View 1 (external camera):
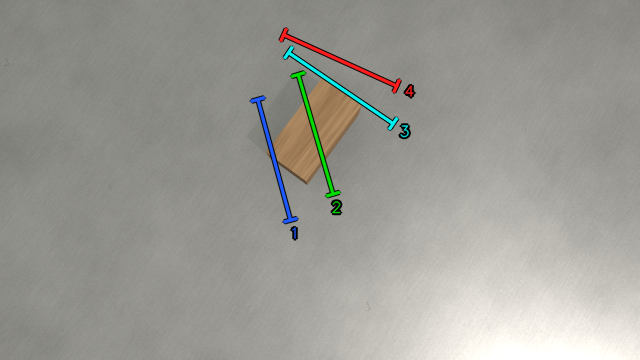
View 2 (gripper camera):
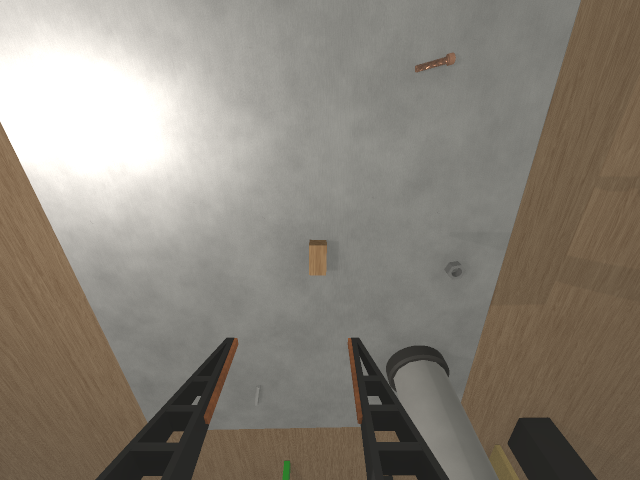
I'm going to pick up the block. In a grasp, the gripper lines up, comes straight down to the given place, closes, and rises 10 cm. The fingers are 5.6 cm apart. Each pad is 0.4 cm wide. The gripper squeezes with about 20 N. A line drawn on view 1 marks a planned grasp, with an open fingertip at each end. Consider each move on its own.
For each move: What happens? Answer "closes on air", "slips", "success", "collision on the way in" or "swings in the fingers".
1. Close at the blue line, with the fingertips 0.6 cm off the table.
slips
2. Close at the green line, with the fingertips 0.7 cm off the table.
success
